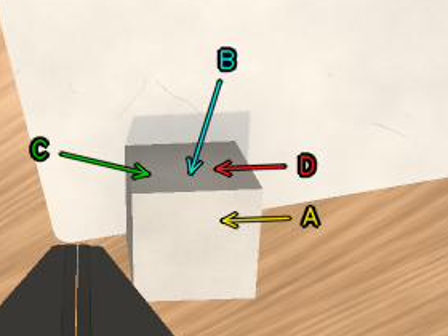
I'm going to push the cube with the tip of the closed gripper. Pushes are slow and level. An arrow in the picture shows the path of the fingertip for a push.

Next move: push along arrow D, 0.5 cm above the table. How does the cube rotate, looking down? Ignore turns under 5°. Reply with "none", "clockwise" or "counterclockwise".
counterclockwise
